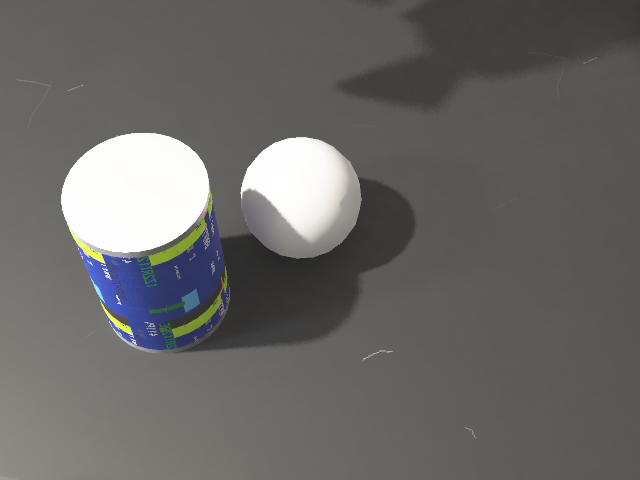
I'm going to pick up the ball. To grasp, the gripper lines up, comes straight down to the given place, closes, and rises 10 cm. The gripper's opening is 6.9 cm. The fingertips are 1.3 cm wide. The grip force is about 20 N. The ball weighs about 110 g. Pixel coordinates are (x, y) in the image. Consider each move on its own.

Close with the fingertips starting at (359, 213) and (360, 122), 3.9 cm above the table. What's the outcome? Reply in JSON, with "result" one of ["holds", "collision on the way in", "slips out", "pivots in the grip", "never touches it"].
{"result": "collision on the way in"}

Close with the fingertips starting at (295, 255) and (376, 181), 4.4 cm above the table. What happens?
It slips out as the fingers close.

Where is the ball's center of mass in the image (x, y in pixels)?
(301, 197)
